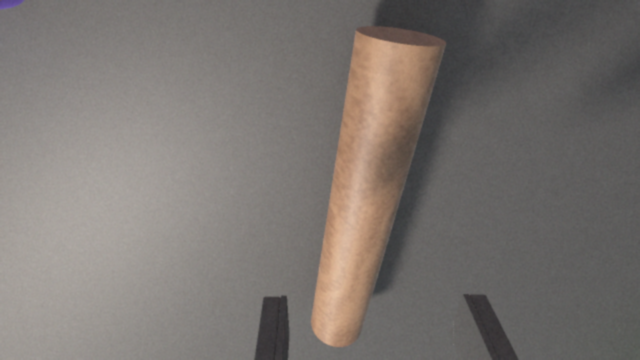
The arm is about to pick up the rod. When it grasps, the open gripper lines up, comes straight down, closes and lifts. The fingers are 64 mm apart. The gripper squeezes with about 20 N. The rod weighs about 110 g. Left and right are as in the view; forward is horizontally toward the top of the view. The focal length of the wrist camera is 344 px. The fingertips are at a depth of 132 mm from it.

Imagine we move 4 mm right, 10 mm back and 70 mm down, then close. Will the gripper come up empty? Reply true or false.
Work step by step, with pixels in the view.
Open fingertips: (303, 217) and (415, 217)
Their height above the table: 13 mm
Way in: clear.
The fingers overlap it by 23 mm from their tips.
Width at the pads: 37 mm
Once gripped, the pads press on it about 5° from head-on.
Weight: about 110 g
Center of mass: (359, 217), 4 mm horizontally from the middle of where it's gripped
The pads can hold that.
Answer: false

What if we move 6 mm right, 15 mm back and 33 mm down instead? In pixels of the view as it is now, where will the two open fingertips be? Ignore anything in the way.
(306, 274) and (436, 273)

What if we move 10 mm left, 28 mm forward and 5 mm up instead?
(251, 276) and (447, 274)
